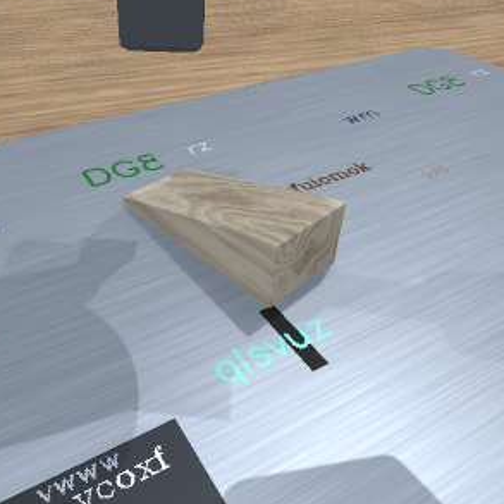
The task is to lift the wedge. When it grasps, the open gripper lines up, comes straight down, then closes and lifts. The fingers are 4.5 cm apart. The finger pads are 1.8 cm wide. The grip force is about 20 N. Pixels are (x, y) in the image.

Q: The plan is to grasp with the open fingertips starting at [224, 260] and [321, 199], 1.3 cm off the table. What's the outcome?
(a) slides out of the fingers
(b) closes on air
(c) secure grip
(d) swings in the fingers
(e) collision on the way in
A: c
